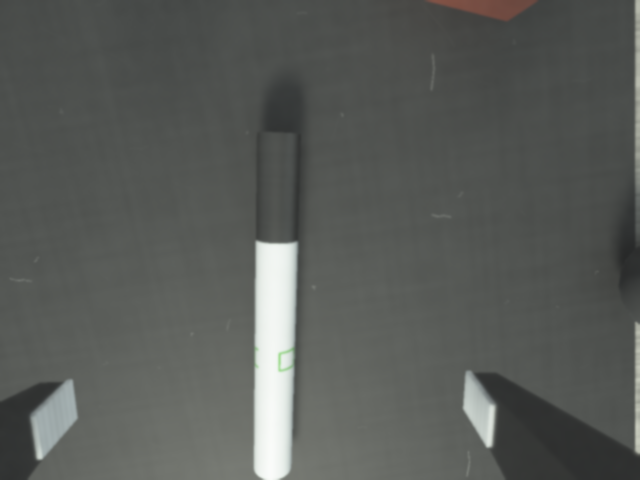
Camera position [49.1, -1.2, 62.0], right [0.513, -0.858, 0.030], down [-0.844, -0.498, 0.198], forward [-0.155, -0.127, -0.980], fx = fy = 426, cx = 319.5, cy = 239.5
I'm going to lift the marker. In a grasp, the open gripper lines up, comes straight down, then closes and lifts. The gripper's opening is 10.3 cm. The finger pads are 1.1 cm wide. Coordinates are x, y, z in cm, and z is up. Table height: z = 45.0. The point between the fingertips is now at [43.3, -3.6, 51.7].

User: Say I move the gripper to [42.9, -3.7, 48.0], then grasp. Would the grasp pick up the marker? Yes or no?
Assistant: No

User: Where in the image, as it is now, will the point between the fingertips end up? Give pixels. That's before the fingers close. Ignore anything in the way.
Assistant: [278, 343]

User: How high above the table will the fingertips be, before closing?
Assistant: 3.0 cm

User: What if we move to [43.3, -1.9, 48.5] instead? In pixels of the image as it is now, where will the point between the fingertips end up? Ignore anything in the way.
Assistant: [233, 317]

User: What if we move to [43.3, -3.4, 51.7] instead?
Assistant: [263, 389]

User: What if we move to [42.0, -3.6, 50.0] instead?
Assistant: [257, 395]
